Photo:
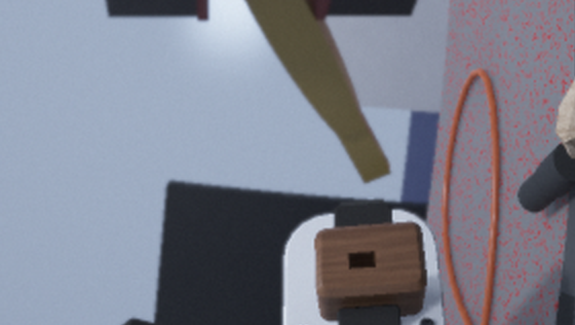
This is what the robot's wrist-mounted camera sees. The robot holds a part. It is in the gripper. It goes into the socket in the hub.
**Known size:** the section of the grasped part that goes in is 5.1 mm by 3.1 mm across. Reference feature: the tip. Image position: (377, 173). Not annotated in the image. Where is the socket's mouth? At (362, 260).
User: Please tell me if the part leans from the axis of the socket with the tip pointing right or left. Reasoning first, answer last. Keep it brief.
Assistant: Tip at (377, 173)
30 mm back along its center line: (301, 37)
If it were straight, that would be at (374, 59)
The difference has a component of 74.7 px left
At about 6.66 px/mm, that's 74.7 / 6.66 = 11.2 mm
Its tail end leans asin(11.2 / 30) = 22° that way, so its tip points right
Answer: right
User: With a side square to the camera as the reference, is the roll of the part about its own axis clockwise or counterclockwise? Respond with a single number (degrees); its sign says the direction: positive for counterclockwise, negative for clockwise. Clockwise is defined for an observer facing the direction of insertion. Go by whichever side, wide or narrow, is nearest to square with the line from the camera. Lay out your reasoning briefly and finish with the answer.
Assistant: Across its tip, its midline runs from (364, 179) to (390, 168)
Square to the camera, that would run from (364, 180) to (390, 166)
So it's rolled about 13° clockwise
Answer: -13
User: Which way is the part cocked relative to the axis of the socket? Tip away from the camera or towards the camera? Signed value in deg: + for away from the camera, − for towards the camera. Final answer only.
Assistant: -18
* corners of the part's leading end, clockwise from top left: (363, 173), (389, 163), (391, 173), (364, 184)
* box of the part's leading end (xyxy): [363, 163, 391, 184]
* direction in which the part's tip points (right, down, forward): [0.50, 0.81, 0.30]
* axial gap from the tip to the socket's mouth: 34.5 mm
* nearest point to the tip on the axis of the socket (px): (358, 174)
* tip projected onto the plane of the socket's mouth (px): (377, 259)
